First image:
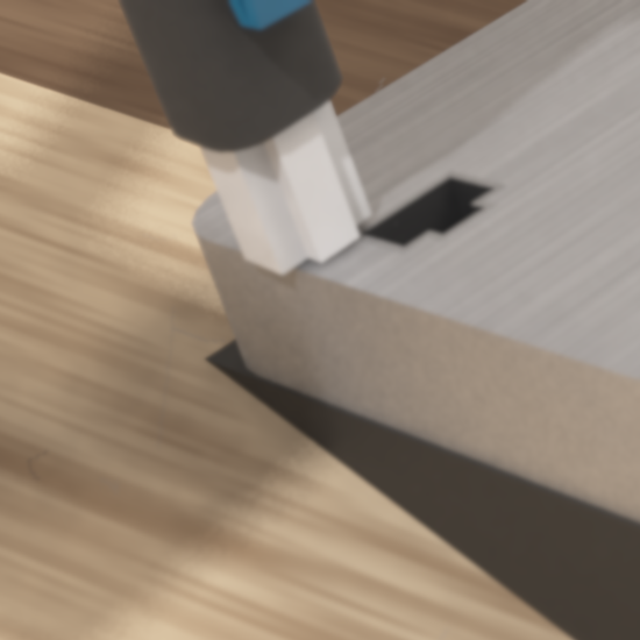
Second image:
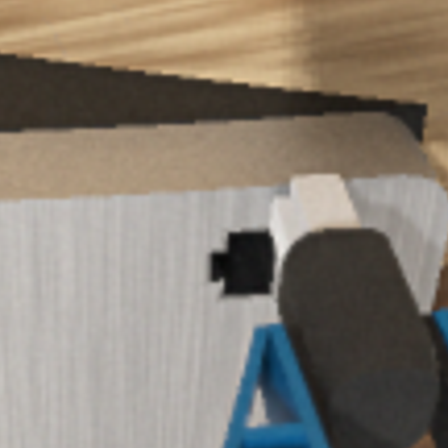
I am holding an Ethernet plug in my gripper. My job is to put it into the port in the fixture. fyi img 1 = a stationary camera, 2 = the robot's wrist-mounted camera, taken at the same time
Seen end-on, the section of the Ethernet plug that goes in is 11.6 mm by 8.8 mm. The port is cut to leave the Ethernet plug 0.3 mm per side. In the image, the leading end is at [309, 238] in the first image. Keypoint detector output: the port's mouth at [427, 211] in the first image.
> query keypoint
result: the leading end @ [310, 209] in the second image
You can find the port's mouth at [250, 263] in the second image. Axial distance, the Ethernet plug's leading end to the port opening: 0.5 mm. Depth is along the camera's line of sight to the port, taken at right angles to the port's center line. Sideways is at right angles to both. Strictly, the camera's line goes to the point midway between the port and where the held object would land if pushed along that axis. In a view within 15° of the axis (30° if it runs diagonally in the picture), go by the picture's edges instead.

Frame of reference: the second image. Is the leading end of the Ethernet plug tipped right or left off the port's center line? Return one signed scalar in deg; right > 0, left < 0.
1
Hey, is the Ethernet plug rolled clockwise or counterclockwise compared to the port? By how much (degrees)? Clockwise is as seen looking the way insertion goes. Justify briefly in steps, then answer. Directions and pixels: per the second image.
Across its leading end, its midline runs from [279, 210] to [341, 208]
Matched to the port, that would run from [279, 211] to [341, 207]
So it's rolled about 2° clockwise
So: clockwise, 2 degrees
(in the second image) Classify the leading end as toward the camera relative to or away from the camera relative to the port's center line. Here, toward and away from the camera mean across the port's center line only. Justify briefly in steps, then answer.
The second image: leading end at [310, 209], port at [250, 263]
The first image: leading end at [309, 238], port at [427, 211]
Let g be the gap along the axis, d the offset away from the second image's camera, and s the offset to the right in the second image
s ≈ 10.4 mm
In the second image it looks -4.7 mm out along the axis: 0.67 g + 0.74 d - 0.04 s = -4.7
In the first image it looks 1.1 mm out along the axis: 0.91 g + 0.32 d + 0.26 s = 1.1
Solving: g = 0.4 mm, d = -6.2 mm
So: toward
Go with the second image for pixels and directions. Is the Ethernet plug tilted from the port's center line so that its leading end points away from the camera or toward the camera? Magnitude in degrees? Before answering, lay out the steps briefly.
If it were straight, the Ethernet plug would be seen about 40° from end-on
It's seen about 37° from end-on
Its tail end leans 40 - 37 = 3° toward the camera, so its leading end points away from the camera
So: away, 3 degrees
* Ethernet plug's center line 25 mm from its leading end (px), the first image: [223, 16]
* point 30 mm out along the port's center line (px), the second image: [294, 418]
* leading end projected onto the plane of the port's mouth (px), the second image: [309, 207]
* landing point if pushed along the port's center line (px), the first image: [310, 243]
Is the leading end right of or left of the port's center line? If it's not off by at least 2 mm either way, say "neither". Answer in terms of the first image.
left
